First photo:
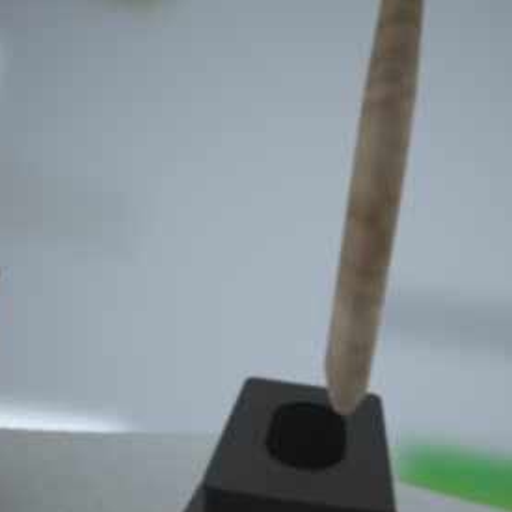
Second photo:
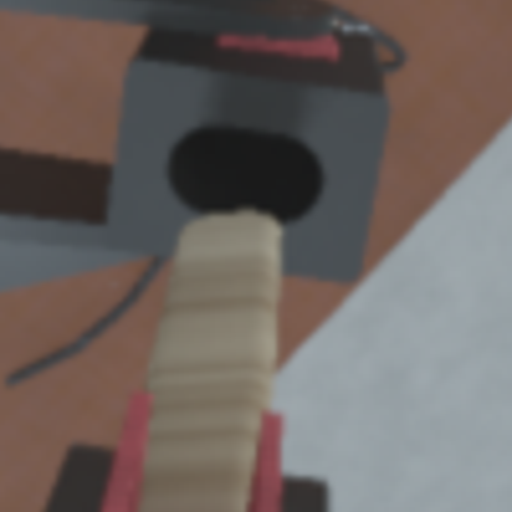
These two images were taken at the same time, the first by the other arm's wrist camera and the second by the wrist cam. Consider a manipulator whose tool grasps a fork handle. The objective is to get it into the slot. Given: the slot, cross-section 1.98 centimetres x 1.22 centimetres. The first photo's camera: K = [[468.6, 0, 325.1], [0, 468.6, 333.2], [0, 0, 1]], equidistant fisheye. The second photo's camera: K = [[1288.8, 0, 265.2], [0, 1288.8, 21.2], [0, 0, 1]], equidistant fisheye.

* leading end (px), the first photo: (340, 402)
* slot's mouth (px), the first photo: (307, 432)
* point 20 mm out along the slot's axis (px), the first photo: (324, 310)
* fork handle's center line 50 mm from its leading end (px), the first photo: (394, 49)
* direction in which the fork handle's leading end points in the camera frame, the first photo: [-0.13, 0.93, 0.34]
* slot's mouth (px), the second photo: (245, 175)
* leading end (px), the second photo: (231, 224)
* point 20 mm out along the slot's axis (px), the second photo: (237, 234)
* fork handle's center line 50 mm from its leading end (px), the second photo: (202, 435)
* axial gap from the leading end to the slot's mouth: 7 mm
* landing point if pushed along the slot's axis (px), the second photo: (234, 205)
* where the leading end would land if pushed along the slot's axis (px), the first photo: (333, 438)
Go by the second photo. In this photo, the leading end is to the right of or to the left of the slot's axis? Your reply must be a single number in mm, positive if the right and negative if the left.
-1
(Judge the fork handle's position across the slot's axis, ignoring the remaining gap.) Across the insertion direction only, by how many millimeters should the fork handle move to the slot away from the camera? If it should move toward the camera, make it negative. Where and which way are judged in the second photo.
-4 mm
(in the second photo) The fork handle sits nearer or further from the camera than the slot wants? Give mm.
Further, 4 mm.
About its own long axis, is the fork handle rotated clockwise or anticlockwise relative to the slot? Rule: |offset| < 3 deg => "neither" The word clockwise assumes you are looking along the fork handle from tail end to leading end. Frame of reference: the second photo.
anticlockwise
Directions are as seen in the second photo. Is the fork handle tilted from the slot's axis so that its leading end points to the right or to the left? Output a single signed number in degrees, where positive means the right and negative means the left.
0
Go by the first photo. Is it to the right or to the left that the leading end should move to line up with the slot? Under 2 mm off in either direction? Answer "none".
left
